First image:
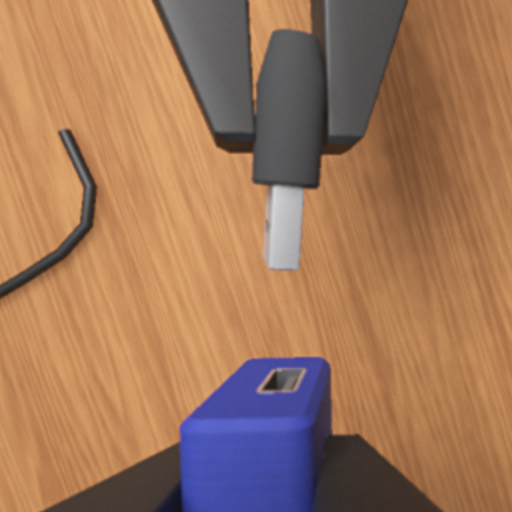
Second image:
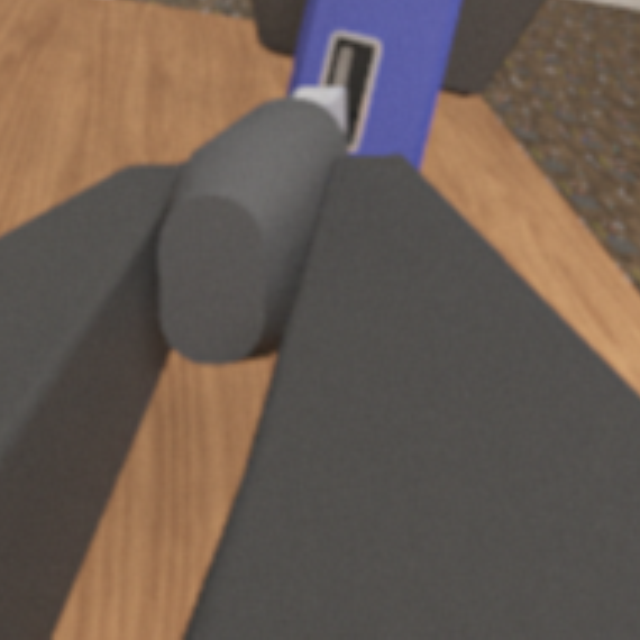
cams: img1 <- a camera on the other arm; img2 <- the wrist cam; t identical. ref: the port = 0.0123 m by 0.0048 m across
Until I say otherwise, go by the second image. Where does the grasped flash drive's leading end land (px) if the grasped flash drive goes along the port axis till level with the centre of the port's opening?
(344, 91)
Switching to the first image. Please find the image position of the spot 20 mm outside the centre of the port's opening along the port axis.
(279, 253)
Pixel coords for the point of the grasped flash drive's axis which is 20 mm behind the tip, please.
(287, 132)
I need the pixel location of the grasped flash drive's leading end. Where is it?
(279, 264)
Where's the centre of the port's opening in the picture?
(283, 379)
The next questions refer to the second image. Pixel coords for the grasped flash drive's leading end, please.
(323, 151)
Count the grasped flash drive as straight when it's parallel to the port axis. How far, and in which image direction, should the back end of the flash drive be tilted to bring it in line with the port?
7° to the right
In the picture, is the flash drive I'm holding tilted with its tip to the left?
No
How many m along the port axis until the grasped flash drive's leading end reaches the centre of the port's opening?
0.018 m
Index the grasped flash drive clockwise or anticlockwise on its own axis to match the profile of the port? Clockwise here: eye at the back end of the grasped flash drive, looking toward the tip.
Clockwise
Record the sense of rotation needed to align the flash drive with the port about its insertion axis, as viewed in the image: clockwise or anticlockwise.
clockwise
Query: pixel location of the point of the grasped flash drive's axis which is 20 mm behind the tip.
(267, 216)
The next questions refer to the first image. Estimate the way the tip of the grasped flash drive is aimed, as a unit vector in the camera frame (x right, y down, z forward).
[-0.09, 0.98, 0.15]
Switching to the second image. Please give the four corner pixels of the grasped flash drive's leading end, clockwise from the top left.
(298, 87), (345, 87), (348, 216), (301, 216)
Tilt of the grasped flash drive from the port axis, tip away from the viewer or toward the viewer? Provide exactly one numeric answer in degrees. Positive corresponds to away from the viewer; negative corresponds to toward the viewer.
5
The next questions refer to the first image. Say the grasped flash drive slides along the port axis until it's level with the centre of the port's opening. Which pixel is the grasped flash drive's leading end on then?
(283, 379)
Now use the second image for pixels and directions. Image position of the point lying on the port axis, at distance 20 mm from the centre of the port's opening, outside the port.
(321, 158)
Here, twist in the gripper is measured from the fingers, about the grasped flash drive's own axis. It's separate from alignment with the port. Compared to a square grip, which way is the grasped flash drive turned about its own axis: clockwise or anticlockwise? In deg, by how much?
0 degrees
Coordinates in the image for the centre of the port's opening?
(344, 91)
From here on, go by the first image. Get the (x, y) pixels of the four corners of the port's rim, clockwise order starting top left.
(275, 370), (303, 369), (292, 390), (259, 391)
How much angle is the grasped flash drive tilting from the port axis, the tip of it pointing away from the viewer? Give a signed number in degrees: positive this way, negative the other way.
7
